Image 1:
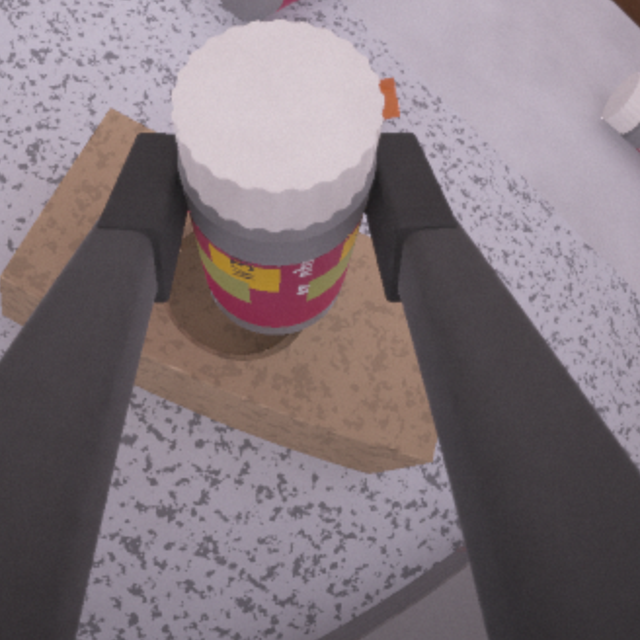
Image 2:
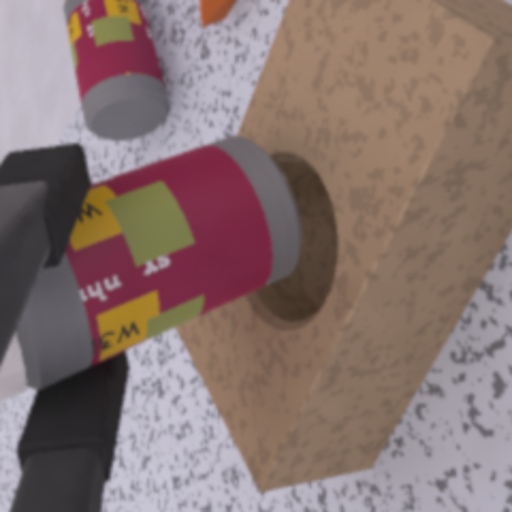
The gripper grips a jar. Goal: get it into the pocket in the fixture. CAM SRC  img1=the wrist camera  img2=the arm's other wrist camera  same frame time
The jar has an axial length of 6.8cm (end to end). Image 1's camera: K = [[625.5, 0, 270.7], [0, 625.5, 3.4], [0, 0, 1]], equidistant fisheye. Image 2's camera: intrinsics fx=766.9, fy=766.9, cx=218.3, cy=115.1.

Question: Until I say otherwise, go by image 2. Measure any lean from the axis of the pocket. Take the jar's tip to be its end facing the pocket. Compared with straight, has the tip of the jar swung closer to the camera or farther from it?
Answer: closer
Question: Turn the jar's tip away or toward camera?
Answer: away
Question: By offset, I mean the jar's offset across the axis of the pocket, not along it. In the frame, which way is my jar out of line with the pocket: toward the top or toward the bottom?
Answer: top
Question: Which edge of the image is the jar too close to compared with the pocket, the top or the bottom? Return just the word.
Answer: top
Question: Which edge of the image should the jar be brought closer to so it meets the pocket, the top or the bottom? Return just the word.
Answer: bottom
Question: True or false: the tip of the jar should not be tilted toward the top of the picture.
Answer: True
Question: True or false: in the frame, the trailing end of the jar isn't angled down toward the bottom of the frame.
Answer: False
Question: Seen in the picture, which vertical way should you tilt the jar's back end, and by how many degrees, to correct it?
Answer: Up, 20°
